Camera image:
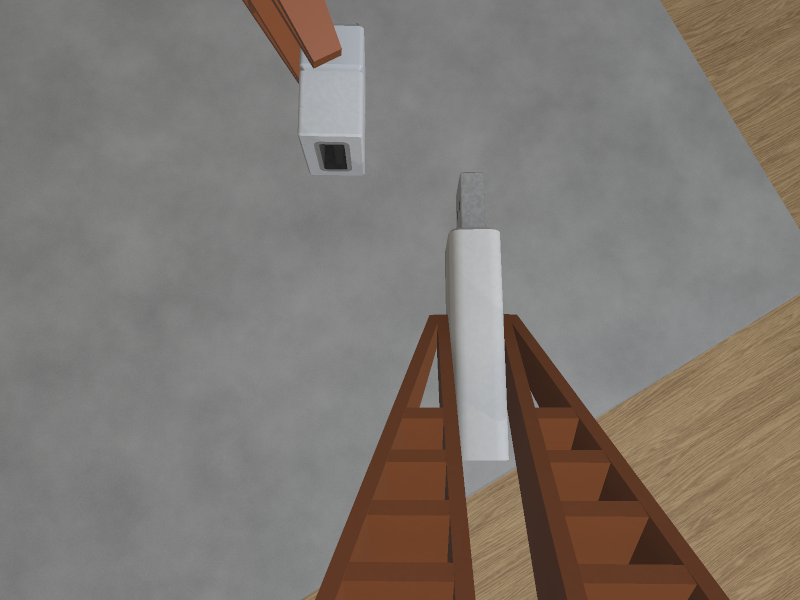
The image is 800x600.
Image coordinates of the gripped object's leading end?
[468, 184]
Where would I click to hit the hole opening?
[333, 157]
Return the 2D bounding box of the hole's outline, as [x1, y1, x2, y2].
[318, 143, 347, 169]
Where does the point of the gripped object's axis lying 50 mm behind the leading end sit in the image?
[476, 438]
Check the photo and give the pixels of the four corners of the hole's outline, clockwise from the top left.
[318, 143], [344, 144], [347, 169], [324, 169]
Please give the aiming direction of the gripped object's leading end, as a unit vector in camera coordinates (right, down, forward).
[0.00, -0.98, 0.20]
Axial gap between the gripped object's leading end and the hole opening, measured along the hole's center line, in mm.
6 mm
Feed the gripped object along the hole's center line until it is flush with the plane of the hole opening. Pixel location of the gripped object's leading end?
[468, 157]
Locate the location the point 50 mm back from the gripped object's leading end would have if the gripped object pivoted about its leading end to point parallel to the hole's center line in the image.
[474, 438]
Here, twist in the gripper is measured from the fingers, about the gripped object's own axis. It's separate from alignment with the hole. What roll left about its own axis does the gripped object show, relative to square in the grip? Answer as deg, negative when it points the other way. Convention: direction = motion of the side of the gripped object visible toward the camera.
0
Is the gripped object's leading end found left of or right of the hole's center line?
right
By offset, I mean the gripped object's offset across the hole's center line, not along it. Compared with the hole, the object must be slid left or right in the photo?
Left
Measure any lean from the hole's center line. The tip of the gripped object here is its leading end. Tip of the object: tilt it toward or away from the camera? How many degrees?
Toward, 3°
